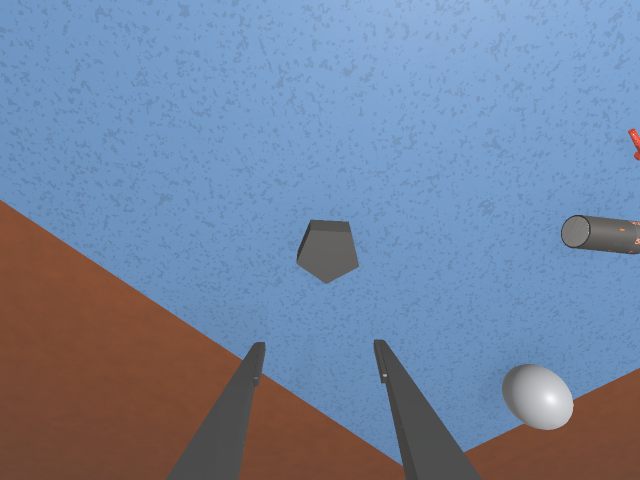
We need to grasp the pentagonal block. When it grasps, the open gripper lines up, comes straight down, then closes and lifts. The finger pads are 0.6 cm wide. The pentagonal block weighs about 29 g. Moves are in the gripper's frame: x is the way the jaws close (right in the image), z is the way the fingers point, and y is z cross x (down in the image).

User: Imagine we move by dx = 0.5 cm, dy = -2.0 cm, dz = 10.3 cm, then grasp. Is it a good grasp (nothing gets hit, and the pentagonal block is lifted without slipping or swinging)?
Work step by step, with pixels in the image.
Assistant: Open fingertips: [289, 226] and [359, 224]
Their height above the table: 0.5 cm
Way in: clear.
The fingers overlap it by 1.5 cm from their tips.
Width at the pads: 3.2 cm
Once gripped, the pads press on it about 20° from head-on.
Weight: about 29 g
Center of mass: [328, 249], 2.0 cm horizontally from the middle of where it's gripped
The pads can hold that.
Answer: Yes
